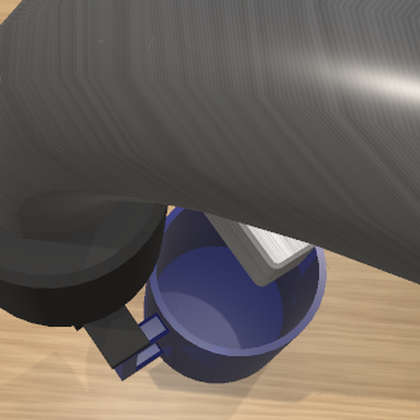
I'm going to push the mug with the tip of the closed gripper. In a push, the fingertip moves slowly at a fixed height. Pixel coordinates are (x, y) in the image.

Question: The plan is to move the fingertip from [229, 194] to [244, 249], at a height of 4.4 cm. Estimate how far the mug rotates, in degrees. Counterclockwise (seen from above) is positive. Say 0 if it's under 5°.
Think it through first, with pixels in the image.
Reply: In the image, it goes mostly down.
The center of mass is at [214, 301].
The push's line passes right of the center of mass.
Pushing down, right of the center of mass, turns it clockwise.
Answer: -15
